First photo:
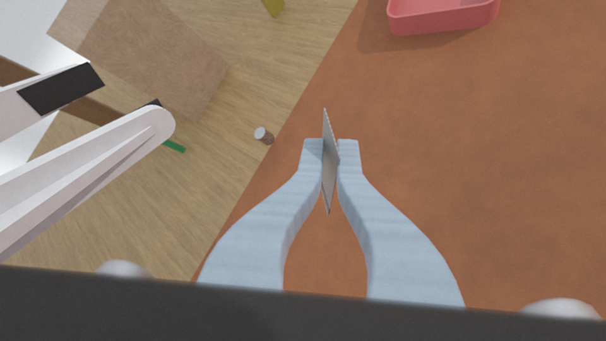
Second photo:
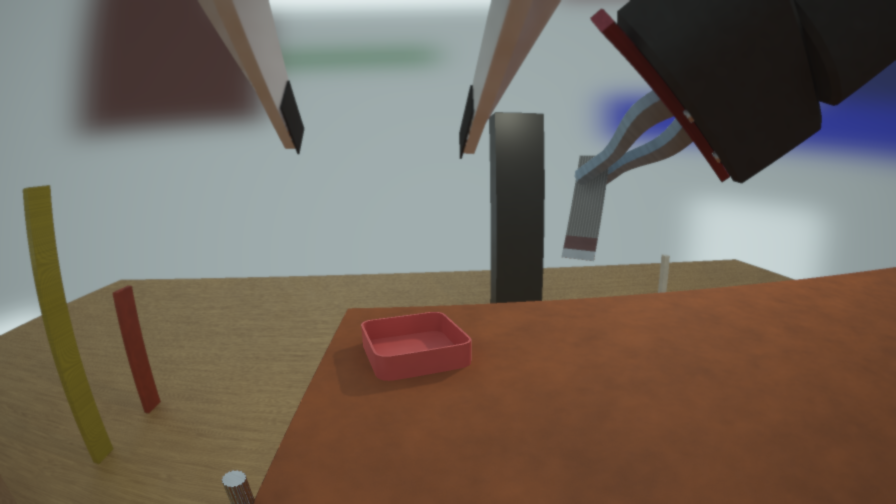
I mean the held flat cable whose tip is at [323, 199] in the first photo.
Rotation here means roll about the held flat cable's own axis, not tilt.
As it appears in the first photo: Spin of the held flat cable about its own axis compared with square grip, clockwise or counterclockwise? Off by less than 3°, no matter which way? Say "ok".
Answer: Counterclockwise
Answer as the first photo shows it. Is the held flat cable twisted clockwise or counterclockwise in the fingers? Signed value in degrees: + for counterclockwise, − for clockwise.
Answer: 16.8
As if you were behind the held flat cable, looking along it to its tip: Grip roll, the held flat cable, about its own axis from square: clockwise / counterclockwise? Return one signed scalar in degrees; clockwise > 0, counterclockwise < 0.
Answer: -16.8
